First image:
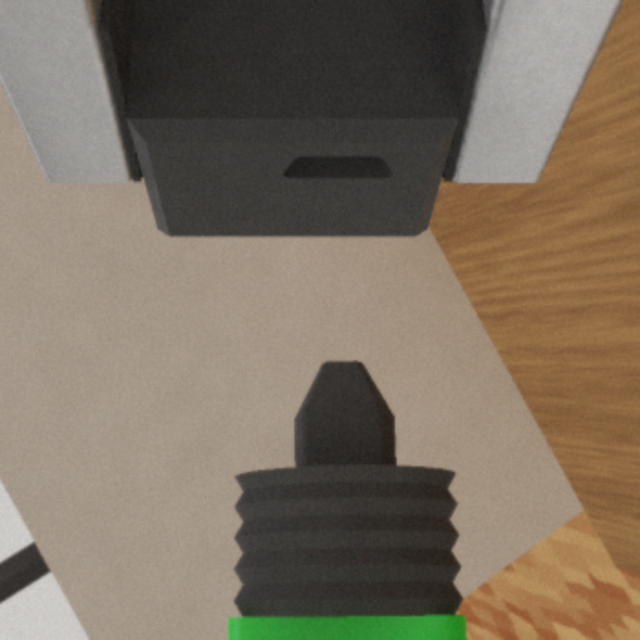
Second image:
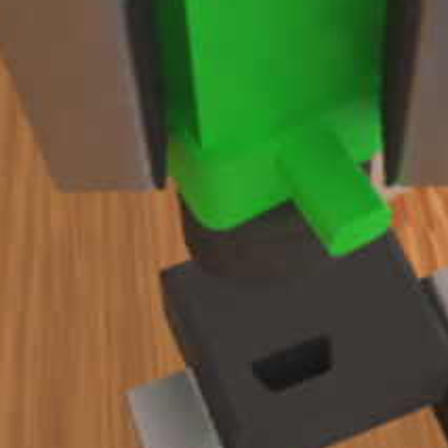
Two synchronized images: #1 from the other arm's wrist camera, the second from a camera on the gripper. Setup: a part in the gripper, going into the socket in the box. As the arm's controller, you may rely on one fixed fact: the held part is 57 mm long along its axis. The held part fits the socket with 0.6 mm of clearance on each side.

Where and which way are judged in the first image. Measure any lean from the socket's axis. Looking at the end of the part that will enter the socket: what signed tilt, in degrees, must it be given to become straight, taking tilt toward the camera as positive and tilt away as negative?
-5°

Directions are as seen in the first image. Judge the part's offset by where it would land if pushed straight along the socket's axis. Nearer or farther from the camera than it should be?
farther

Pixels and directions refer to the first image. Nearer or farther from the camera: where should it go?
nearer
